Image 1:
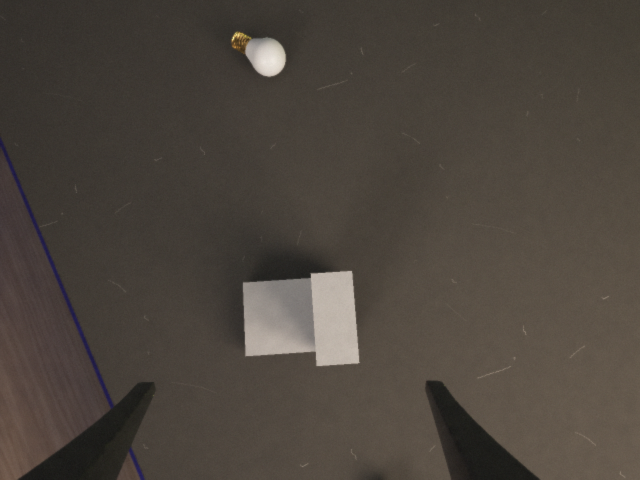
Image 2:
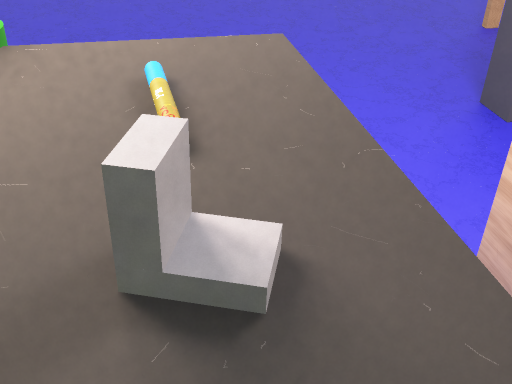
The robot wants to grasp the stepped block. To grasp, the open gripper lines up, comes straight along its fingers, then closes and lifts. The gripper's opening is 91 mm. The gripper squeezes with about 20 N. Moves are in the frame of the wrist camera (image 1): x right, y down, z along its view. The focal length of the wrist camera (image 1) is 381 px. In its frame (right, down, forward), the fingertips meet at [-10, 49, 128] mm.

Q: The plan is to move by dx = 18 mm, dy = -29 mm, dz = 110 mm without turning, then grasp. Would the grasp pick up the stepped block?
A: Yes

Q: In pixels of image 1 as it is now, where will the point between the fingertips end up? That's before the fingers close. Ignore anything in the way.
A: [332, 271]

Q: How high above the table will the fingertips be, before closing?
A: 60 mm

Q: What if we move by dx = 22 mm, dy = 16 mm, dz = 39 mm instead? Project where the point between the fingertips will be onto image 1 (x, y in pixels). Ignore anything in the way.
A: [347, 387]

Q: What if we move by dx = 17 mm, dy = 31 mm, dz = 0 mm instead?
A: [339, 478]
